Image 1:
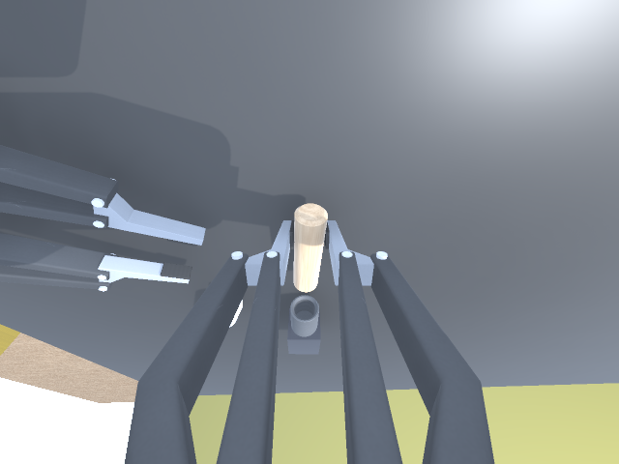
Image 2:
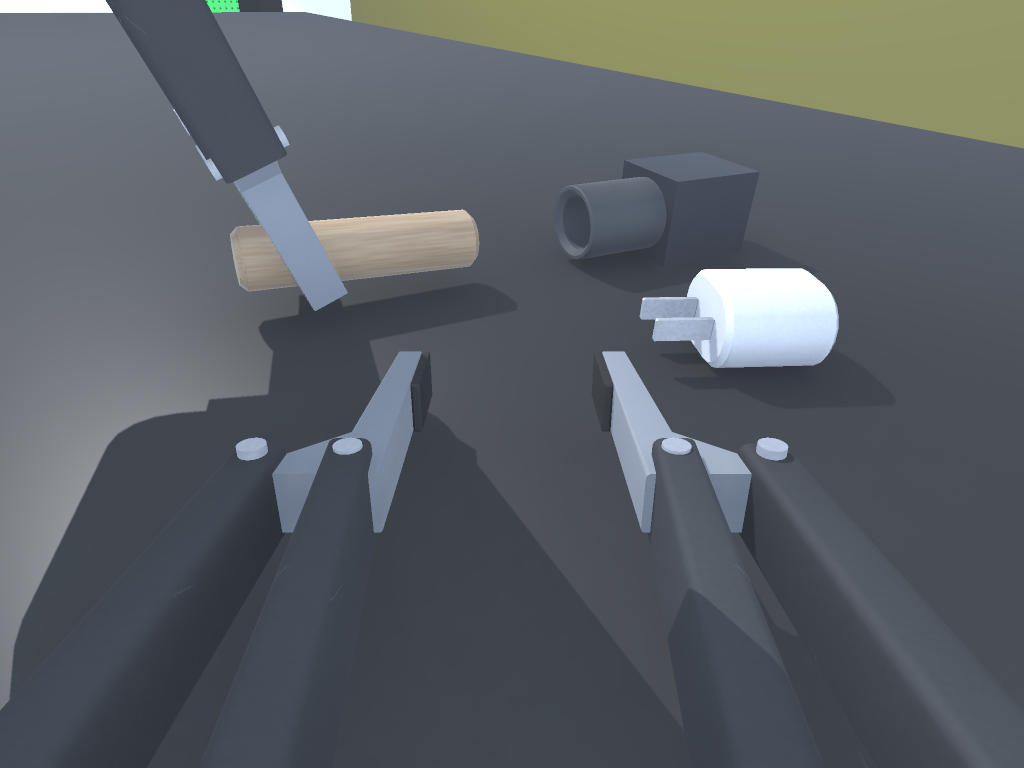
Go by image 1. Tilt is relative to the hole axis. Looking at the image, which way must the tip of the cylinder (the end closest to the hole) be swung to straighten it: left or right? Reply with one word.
right
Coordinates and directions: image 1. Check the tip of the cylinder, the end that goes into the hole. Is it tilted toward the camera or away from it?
Away from it
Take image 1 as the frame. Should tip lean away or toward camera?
toward
